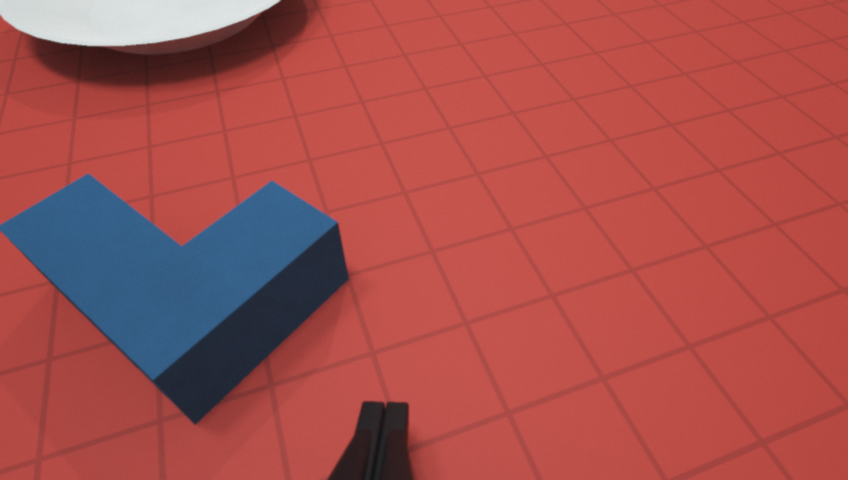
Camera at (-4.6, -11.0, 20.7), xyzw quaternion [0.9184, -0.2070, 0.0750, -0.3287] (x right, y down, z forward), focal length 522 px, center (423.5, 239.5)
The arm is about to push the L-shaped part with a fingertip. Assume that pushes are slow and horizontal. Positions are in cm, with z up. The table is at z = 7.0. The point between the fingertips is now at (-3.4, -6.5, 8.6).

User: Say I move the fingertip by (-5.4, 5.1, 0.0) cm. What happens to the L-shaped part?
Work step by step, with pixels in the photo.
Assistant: The push goes from (385, 418) to (121, 332).
In the photo, it goes mostly left.
The center of mass is at (180, 282). Projected to the push's height, it's at (177, 278).
The push's line passes below the center of mass.
Pushing left, below the center of mass, turns it clockwise.
Answer: It slides, and turns clockwise by about 35° (seen from above).

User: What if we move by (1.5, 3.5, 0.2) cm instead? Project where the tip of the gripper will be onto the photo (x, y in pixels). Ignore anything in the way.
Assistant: (387, 280)
